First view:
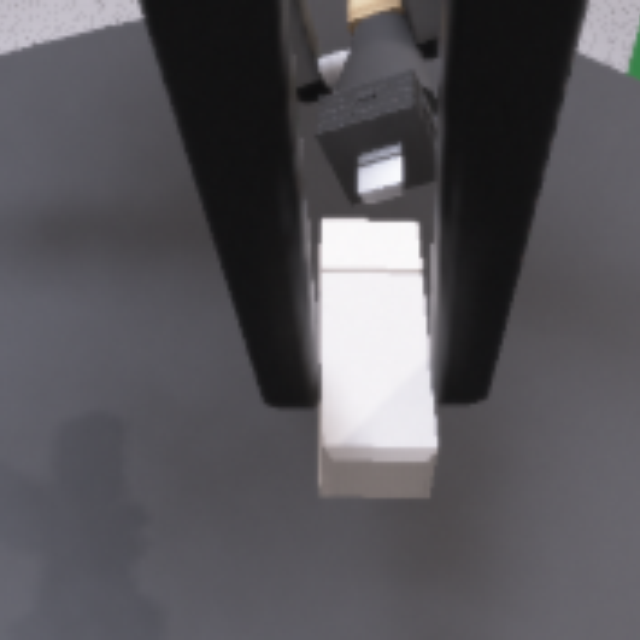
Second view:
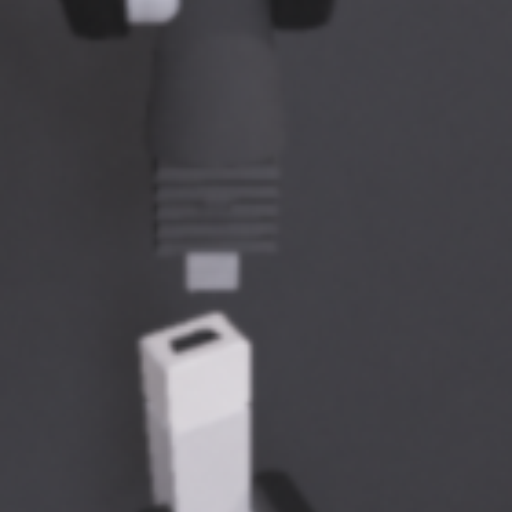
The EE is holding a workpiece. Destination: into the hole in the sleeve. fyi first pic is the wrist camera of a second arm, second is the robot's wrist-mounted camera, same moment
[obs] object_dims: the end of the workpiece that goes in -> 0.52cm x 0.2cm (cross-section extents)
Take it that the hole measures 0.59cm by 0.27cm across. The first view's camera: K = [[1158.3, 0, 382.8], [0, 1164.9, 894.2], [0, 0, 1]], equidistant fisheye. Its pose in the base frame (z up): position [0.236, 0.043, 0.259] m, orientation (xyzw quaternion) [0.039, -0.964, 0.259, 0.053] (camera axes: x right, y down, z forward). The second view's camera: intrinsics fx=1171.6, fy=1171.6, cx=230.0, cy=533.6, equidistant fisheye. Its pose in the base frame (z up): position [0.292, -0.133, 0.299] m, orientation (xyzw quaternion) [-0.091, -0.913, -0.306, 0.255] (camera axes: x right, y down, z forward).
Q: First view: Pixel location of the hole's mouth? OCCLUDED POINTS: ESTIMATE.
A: (367, 243)

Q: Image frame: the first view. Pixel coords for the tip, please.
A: (382, 193)

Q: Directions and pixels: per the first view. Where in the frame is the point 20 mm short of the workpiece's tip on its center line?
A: (381, 104)

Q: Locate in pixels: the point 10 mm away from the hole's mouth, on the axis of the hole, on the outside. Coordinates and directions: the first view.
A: (365, 193)

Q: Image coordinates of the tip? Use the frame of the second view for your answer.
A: (211, 284)

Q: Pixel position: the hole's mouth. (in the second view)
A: (193, 339)

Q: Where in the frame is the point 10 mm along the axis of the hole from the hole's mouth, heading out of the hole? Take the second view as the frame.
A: (190, 265)

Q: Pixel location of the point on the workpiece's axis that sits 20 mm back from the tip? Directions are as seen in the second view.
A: (214, 118)

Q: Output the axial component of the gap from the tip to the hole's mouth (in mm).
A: 8 mm

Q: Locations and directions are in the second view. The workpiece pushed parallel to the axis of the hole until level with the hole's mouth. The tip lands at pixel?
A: (214, 341)

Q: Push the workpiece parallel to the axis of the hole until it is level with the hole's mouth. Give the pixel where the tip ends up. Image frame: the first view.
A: (384, 233)

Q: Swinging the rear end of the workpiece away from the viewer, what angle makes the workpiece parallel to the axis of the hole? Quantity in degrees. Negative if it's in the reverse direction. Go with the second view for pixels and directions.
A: +0.7

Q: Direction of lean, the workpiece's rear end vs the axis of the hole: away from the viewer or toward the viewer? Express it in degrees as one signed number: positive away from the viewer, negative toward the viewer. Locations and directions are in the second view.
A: -0.7

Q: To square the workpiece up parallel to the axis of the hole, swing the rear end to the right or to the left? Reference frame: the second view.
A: Left

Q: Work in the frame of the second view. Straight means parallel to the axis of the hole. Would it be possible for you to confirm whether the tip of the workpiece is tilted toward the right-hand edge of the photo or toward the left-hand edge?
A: It is tilted toward the left-hand edge.

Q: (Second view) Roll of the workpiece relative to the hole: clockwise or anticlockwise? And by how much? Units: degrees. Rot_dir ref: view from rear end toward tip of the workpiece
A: Clockwise, 24.6°

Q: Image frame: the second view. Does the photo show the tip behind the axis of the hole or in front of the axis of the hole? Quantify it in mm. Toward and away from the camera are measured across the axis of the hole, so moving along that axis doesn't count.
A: In front, 1 mm

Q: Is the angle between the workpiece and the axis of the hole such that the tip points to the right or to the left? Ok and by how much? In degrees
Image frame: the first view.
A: Left, 1.9°

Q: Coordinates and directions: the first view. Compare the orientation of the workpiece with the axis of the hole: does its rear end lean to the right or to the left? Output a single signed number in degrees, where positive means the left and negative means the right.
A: -1.9
